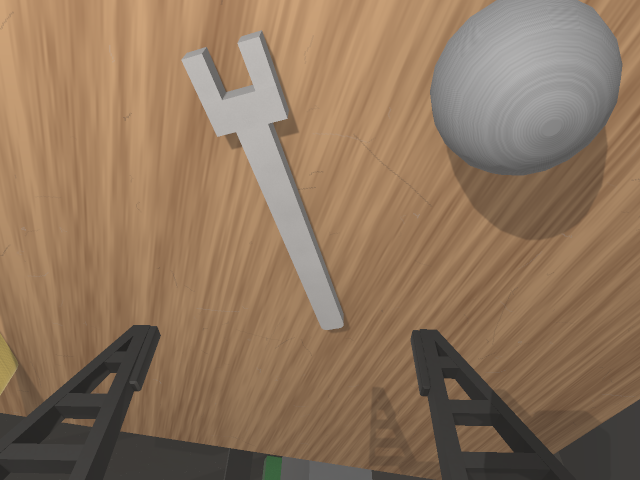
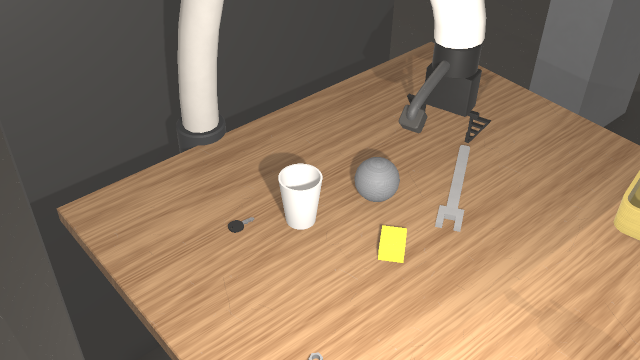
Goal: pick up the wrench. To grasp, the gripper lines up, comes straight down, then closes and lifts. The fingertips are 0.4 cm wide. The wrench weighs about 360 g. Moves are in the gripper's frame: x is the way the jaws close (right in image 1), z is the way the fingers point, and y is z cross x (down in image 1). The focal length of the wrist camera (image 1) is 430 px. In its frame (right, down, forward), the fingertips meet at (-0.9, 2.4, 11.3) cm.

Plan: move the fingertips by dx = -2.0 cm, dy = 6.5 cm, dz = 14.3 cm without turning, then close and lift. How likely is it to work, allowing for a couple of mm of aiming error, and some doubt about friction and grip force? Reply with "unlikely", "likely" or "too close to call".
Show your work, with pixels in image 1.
Open fingertips: (222, 206) and (330, 208)
Their height above the table: 0.6 cm
Way in: clear.
The fingers overlap it by 0.4 cm from their tips.
Width at the pads: 1.8 cm
Once gripped, the pads press on it about 15° from head-on.
Weight: about 360 g
Center of mass: (286, 206), 0.0 cm horizontally from the middle of where it's gripped
The pads can hold that.
Answer: likely
